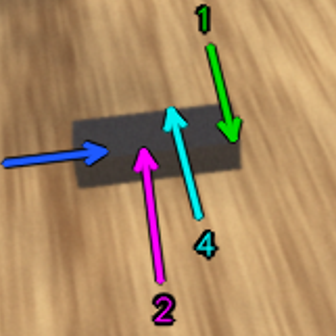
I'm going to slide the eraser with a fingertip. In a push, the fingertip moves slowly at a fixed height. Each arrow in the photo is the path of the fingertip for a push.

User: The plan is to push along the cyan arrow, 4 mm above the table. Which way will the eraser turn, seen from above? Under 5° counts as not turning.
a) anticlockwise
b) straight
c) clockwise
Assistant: a
